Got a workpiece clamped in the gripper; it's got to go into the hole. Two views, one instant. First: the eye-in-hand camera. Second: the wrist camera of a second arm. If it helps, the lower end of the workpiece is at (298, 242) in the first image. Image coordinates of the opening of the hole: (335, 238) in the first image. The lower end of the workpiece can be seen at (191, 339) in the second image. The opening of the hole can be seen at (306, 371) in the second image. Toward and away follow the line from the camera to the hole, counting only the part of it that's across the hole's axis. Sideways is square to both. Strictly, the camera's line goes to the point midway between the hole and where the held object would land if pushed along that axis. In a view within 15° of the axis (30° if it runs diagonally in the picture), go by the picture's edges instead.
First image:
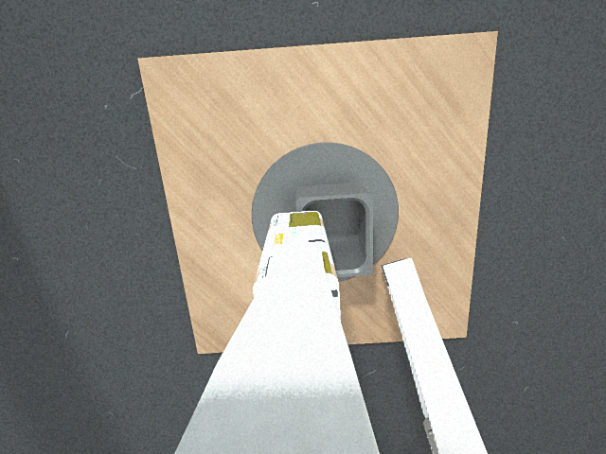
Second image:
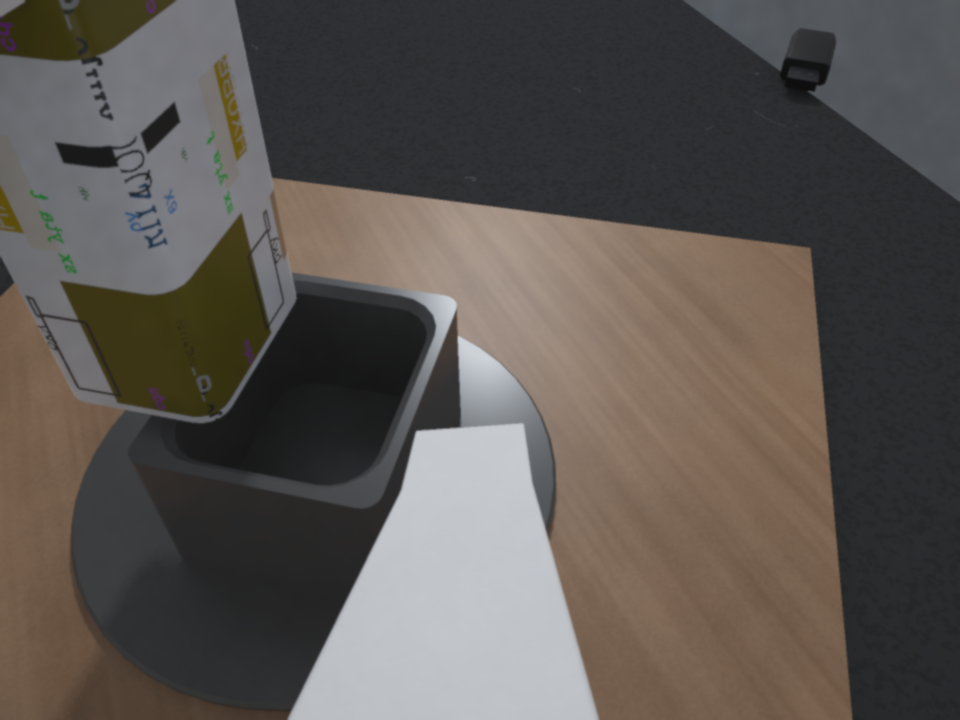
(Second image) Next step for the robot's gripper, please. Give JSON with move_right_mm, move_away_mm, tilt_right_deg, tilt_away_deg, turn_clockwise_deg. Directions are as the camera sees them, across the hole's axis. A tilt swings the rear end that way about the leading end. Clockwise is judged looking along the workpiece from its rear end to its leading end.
{"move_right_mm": 19.0, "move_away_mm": -14.1, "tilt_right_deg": -1, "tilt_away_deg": 0, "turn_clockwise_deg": 1}
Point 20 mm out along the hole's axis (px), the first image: (339, 250)
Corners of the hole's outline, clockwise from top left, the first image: (302, 204), (366, 199), (366, 269), (307, 273)
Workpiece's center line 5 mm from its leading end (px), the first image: (298, 245)
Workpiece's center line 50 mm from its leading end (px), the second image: (107, 98)
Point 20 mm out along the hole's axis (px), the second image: (288, 291)
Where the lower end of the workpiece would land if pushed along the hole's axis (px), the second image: (195, 351)
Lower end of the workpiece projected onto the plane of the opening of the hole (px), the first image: (298, 240)
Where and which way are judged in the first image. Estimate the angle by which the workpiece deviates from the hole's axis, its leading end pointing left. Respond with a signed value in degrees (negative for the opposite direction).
0.6
